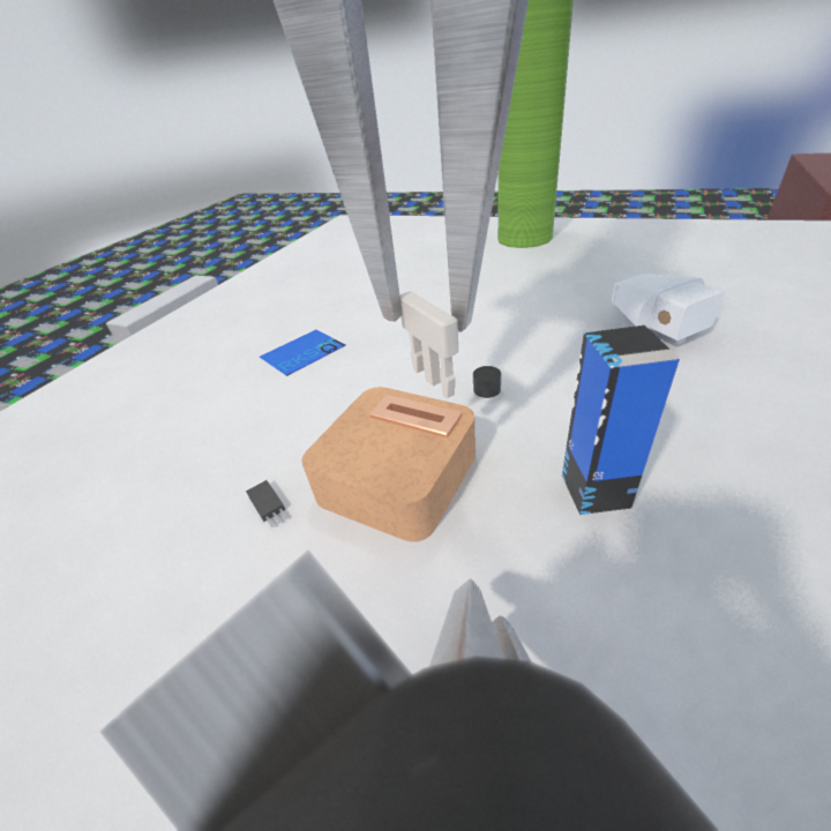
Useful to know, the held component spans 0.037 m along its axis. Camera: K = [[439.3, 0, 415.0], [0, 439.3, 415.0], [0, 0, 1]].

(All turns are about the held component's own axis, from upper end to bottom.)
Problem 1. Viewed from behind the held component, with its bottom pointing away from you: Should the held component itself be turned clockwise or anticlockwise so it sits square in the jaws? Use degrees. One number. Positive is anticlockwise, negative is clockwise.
31

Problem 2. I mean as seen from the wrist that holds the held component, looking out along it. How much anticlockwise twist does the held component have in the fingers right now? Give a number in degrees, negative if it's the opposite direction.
-31

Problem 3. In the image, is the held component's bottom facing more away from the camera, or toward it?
Away
